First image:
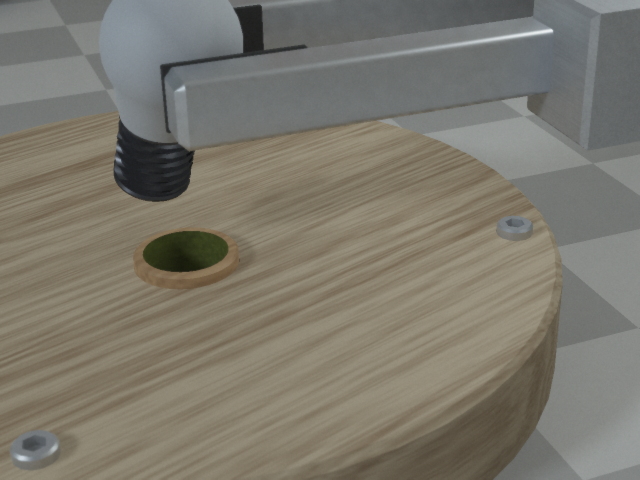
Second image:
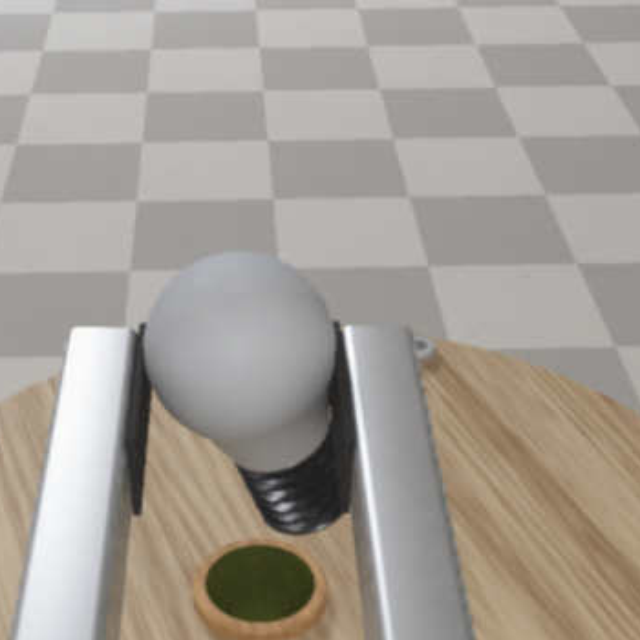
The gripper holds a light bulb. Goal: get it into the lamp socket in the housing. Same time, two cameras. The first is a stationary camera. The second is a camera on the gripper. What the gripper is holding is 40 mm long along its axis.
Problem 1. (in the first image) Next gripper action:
Swing the light bulb's rear end 11° left and 17° away from the camera, pivoting on its leading end. Shift the light bulb 0.0049 m right and 0.0057 m toward the camera. Then push it straight in.
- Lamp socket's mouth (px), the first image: (185, 250)
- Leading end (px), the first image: (151, 177)
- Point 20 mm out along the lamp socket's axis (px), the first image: (176, 149)
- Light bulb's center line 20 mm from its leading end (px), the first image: (164, 88)
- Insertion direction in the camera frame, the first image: [0.02, 0.88, 0.47]
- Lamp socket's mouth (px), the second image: (260, 582)
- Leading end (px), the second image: (308, 497)
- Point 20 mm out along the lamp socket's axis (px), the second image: (260, 472)
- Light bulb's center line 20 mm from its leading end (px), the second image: (262, 398)
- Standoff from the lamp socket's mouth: 0.0124 m
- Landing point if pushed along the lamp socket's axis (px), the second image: (305, 563)
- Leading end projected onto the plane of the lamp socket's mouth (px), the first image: (157, 238)

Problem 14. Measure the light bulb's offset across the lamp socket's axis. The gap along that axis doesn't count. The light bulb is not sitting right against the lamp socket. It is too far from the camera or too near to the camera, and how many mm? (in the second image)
Too far from the camera, by 4.0 mm.

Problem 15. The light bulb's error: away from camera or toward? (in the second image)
Away from the camera.
